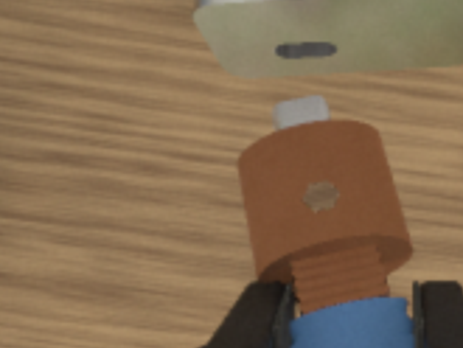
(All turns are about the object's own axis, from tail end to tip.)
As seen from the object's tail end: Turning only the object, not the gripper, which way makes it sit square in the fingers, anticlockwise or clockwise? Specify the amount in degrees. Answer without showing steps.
Clockwise, 1.8°
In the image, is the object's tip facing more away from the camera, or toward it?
Away
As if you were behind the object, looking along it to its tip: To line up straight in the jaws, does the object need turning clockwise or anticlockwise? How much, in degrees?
Clockwise, 1.8°
